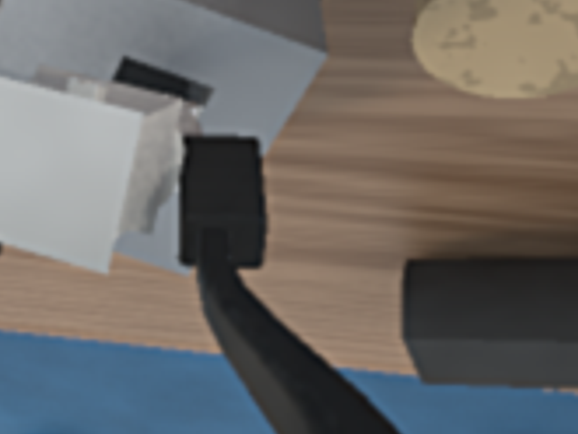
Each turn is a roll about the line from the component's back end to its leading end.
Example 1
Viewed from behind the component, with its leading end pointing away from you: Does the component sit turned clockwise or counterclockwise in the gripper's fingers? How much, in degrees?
clockwise, 11°
